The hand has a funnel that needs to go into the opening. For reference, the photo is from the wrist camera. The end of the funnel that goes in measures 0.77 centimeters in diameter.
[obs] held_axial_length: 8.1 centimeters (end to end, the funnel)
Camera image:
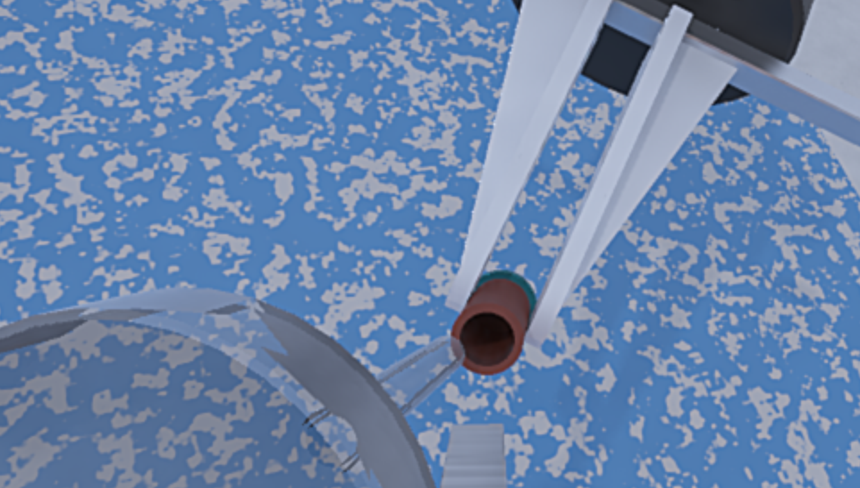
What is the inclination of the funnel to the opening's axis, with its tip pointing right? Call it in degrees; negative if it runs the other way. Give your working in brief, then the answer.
Tip at (447, 353)
50 mm back along its center line: (313, 454)
If it were straight, that would be at (384, 456)
The difference has a component of 73.3 px left
At about 9.27 px/mm, that's 73.3 / 9.27 = 7.9 mm
Its tail end leans asin(7.9 / 50) = 9° that way, so its tip points right
Answer: 9
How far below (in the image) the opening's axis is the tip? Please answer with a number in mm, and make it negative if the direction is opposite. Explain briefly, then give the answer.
Tip at (447, 353), opening at (487, 339)
Gap along the axis ≈ 9.7 mm
Pushed straight in, it lands at (454, 341)
Its miss has a component of 2.1 px down in the image
Scale that way ≈ 5.46 px/mm
Offset = 2.1 / 5.46 = 0.4 mm
Answer: 0.4
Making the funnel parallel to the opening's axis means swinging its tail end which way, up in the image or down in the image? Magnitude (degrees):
0°
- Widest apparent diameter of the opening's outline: 56 px
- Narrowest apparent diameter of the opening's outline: 54 px
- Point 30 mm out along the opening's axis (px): (469, 382)
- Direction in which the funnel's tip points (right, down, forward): [0.14, -0.08, 0.99]
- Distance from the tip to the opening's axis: 5.9 mm
